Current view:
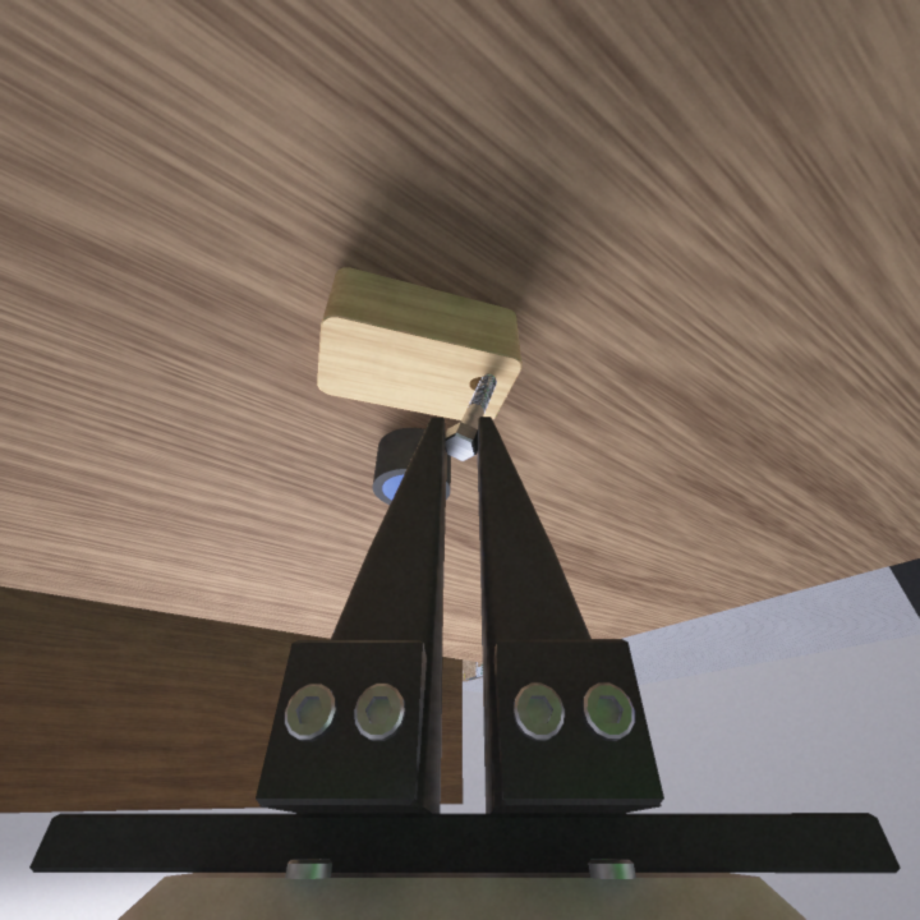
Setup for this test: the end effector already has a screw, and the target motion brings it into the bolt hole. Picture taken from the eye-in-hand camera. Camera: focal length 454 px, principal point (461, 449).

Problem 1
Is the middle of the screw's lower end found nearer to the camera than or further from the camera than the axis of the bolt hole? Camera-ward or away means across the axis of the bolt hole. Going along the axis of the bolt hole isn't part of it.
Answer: Nearer
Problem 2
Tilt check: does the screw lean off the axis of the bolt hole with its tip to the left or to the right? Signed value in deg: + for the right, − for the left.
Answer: 15
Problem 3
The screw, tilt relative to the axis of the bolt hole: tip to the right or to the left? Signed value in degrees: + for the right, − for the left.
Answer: 15
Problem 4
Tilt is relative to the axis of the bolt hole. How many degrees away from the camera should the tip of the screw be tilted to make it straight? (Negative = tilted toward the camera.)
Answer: -13°
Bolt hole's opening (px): (479, 384)
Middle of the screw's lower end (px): (489, 380)
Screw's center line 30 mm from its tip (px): (460, 444)
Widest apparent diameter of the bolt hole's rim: 20 px
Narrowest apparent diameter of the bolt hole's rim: 14 px
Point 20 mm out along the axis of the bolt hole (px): (481, 436)
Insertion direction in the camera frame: [0.00, -0.80, 0.60]
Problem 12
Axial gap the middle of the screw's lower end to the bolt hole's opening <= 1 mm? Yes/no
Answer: Yes
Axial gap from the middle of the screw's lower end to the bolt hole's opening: 1 mm
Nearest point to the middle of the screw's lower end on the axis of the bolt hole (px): (479, 386)
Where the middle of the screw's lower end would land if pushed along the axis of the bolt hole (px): (489, 378)
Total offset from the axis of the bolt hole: 4 mm
